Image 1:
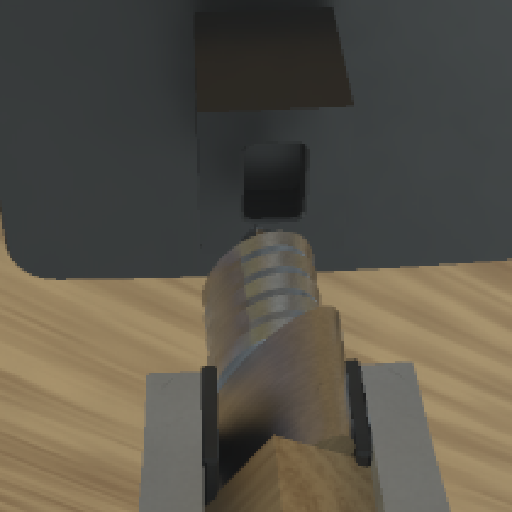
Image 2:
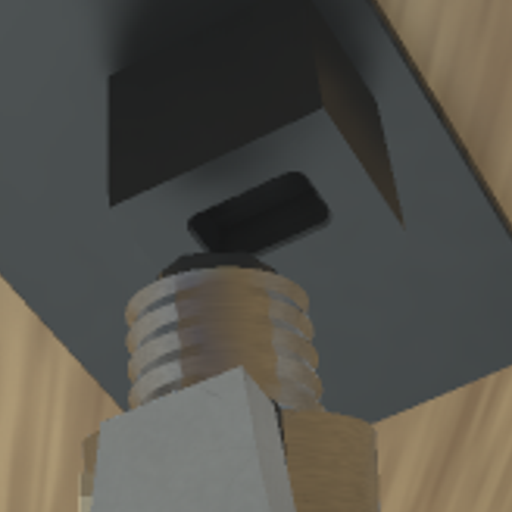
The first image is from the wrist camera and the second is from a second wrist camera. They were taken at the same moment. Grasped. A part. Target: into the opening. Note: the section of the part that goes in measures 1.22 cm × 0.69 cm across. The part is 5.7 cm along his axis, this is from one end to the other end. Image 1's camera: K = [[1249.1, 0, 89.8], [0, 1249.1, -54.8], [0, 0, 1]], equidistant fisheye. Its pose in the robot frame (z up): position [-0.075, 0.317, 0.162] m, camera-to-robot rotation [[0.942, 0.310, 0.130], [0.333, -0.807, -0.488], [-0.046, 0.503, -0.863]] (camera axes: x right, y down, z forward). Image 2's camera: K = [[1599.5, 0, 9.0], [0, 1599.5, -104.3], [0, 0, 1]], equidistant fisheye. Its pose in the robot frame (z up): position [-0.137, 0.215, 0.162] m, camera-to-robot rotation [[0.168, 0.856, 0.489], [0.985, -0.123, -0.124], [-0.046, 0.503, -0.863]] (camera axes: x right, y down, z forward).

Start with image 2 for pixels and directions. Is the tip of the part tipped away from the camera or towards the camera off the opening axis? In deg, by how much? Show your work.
Tip at (213, 265)
10 mm back along its center line: (220, 335)
If it were straight, that would be at (218, 333)
The difference has a component of 2.5 px away from the camera
At about 6.82 px/mm, that's 2.5 / 6.82 = 0.4 mm
Its back end leans asin(0.4 / 10) = 2° that way, so its tip points towards the camera
=> towards, 2 deg
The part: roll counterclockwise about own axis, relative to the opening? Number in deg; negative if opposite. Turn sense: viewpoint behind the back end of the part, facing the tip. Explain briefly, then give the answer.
Across its tip, its midline runs from (181, 267) to (245, 264)
Matched to the opening, that would run from (185, 278) to (242, 253)
So it's rolled about 30° clockwise
=> -30
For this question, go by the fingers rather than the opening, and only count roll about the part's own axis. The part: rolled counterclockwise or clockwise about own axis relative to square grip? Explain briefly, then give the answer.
Across its tip, its midline runs from (181, 267) to (245, 264)
Square in the fingers, that would run from (185, 278) to (242, 253)
So it's rolled about 30° clockwise
=> clockwise
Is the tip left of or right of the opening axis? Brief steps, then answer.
Tip at (213, 265), opening at (259, 221)
Gap along the axis ≈ 7.7 mm
Pushed straight in, it lands at (209, 217)
Its miss has a component of 49.5 px left
Scale that way ≈ 9.15 px/mm
Offset = 49.5 / 9.15 = 5.4 mm
=> left
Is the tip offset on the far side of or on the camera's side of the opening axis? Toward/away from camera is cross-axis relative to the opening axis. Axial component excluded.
camera's side
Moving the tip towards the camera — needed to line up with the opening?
no
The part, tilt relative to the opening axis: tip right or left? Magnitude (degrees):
left, 1 deg
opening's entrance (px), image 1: (274, 183)
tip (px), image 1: (252, 245)
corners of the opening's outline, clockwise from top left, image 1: (243, 146), (306, 144), (303, 219), (243, 221)
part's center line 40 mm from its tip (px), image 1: (283, 485)
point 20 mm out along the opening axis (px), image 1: (285, 287)
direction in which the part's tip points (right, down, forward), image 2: [0.03, -0.53, 0.85]
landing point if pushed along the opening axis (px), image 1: (249, 208)
